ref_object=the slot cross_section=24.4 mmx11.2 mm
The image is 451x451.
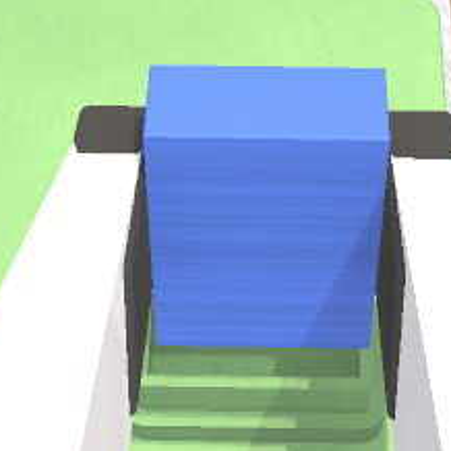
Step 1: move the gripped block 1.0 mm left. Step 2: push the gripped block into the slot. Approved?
No. Tilt the gripped block's tail end 10 degrees to the near side, pivoting on its leading end. Then make that move, and push it straight in.
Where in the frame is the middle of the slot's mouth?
[254, 333]
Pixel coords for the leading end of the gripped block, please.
[263, 312]
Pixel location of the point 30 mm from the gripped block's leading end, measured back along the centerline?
[266, 119]
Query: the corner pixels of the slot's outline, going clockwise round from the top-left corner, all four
[152, 290], [358, 293], [360, 377], [147, 374]
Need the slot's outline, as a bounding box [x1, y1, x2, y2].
[147, 290, 360, 377]
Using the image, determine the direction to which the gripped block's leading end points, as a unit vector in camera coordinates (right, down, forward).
[-0.01, 0.69, 0.72]
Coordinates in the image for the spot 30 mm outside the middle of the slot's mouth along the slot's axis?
[255, 189]
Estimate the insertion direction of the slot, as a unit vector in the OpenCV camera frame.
[-0.01, 0.55, 0.84]
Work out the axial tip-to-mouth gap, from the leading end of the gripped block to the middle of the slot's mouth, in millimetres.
5.1 mm
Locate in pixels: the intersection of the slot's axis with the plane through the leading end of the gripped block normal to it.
[254, 311]
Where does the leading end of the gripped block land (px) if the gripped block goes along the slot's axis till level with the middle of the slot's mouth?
[263, 333]
